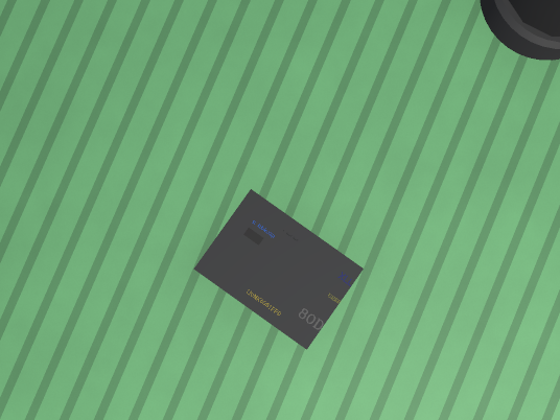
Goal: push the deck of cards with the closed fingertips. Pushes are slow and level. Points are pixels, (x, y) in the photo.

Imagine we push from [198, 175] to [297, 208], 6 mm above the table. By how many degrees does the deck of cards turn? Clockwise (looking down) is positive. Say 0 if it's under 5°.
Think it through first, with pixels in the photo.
In the photo, it goes mostly right.
The center of mass is at [279, 268].
The push's line passes above the center of mass.
Pushing right, above the center of mass, turns it clockwise.
Answer: 39
